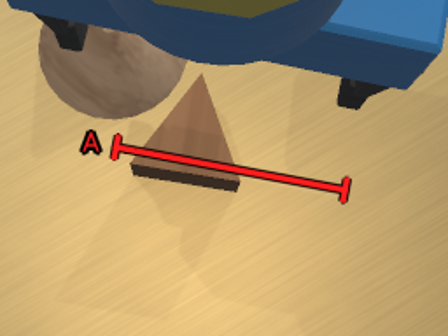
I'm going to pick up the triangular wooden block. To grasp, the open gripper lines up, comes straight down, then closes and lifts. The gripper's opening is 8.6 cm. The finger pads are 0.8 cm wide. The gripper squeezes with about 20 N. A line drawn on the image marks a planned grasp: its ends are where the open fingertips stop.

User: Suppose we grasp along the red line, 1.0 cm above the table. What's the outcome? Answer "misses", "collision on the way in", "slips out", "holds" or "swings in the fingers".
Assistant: holds
